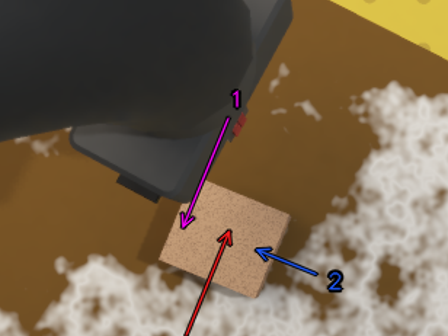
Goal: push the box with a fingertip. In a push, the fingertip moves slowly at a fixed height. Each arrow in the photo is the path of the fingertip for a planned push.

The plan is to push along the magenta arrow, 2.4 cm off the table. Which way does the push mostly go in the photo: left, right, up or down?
down

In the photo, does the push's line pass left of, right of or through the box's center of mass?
Left of it

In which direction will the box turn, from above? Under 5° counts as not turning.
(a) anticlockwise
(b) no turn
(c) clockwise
a
